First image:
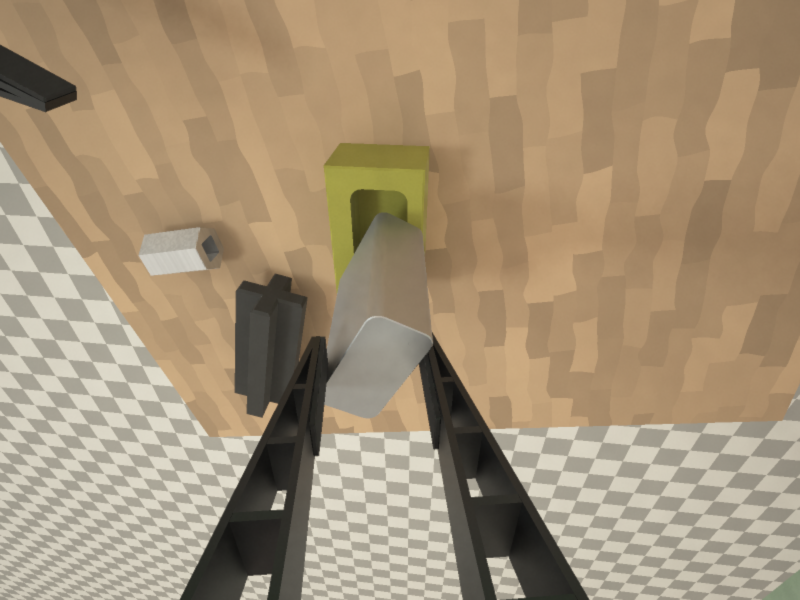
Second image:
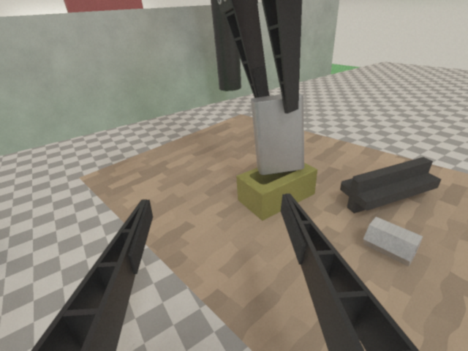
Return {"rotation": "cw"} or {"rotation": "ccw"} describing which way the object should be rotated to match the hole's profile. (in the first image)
{"rotation": "ccw"}
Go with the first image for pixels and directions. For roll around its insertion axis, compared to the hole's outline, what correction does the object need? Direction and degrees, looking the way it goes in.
Counterclockwise 28°
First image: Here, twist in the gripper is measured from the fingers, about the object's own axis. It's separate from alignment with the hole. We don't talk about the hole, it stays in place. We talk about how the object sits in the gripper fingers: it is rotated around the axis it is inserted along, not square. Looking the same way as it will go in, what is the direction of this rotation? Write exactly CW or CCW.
CW
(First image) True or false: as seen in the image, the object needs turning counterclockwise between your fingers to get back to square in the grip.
True
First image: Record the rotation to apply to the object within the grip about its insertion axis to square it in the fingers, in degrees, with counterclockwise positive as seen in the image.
+28°
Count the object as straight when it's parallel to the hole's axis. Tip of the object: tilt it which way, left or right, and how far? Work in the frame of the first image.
7° to the right
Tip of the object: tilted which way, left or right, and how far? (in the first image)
7° to the left
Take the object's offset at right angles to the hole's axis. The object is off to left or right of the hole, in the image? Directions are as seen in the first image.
Right
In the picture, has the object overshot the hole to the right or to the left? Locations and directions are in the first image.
It has overshot to the right.
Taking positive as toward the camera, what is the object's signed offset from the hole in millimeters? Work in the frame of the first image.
-7.8 mm
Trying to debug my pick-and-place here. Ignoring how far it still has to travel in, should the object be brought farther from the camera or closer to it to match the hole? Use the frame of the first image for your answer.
Closer
